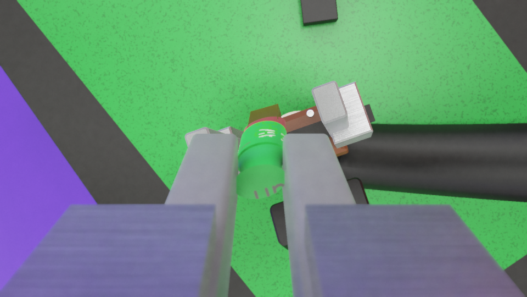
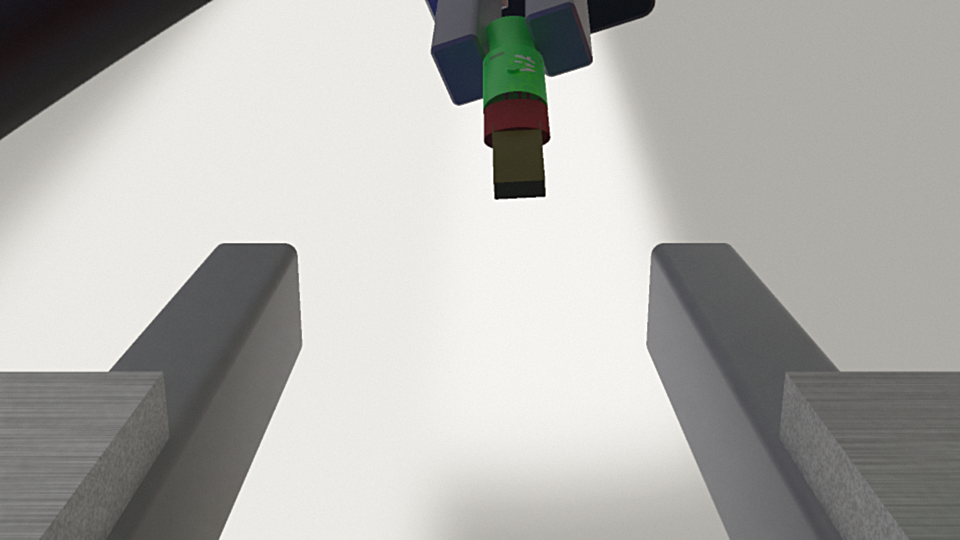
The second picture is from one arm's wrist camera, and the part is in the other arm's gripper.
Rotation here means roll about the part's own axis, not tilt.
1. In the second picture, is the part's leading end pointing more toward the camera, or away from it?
Toward
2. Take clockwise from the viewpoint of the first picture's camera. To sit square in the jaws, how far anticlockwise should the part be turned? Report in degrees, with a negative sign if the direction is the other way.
-17
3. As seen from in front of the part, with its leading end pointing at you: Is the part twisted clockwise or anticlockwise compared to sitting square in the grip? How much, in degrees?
Clockwise, 17 degrees
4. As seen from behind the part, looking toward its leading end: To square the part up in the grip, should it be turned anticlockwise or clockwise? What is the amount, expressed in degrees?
Clockwise, 17 degrees
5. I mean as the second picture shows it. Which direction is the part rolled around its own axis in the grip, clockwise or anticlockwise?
Clockwise
